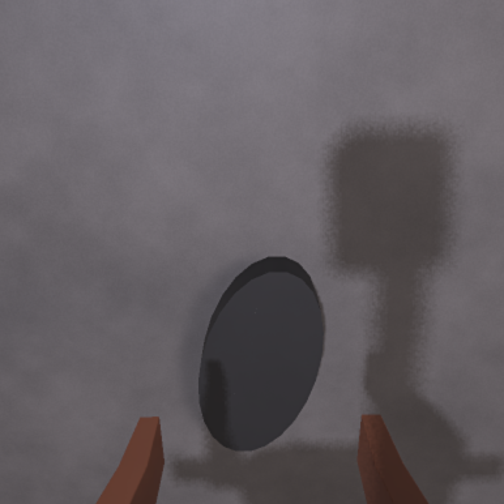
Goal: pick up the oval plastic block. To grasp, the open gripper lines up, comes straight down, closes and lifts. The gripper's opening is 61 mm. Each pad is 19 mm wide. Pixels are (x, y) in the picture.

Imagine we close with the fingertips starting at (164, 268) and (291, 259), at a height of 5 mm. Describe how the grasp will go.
A finger hits the oval plastic block on the way in.
